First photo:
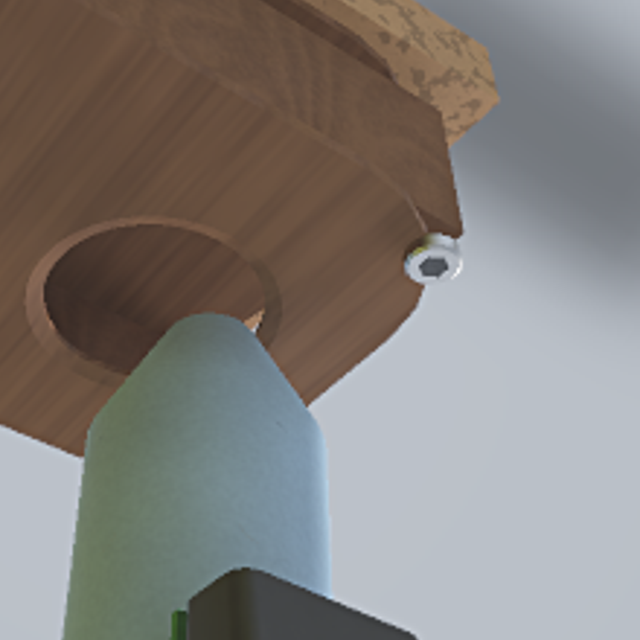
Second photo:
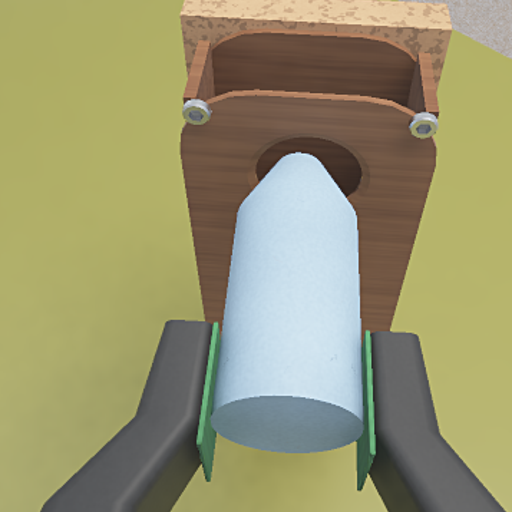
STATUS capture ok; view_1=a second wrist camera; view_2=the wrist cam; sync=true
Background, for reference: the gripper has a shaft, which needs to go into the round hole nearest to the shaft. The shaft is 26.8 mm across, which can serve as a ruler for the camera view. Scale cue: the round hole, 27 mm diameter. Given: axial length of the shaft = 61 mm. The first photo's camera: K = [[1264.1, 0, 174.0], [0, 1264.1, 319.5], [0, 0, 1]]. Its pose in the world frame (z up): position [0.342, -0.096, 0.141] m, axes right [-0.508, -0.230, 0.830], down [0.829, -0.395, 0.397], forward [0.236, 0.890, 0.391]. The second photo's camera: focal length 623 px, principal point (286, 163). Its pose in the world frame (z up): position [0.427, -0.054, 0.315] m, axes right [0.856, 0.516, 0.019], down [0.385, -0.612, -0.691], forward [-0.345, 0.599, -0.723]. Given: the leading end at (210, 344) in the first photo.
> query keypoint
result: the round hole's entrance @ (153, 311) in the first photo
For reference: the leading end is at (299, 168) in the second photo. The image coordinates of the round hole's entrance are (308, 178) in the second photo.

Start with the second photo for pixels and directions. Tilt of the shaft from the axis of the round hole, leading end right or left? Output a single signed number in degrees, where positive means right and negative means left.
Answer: -1

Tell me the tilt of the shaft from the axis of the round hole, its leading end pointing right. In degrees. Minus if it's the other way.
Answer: -1

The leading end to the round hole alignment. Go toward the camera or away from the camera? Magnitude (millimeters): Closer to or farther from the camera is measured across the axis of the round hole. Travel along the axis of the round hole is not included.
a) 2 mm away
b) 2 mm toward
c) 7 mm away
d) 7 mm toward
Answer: c

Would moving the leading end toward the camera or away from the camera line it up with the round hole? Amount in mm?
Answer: away, 7 mm

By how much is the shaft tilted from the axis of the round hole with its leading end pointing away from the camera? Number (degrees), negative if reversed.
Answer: -1
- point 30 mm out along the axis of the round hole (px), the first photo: (142, 519)
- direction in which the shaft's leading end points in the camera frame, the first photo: [0.05, -0.73, 0.68]
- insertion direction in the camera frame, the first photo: [0.03, -0.73, 0.68]
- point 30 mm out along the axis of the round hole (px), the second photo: (302, 279)
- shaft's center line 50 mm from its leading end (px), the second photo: (289, 367)
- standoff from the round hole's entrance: 3 mm
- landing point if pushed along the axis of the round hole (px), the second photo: (300, 158)
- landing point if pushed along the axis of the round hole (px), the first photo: (210, 323)

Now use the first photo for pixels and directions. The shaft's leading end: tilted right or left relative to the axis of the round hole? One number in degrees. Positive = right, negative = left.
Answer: +1
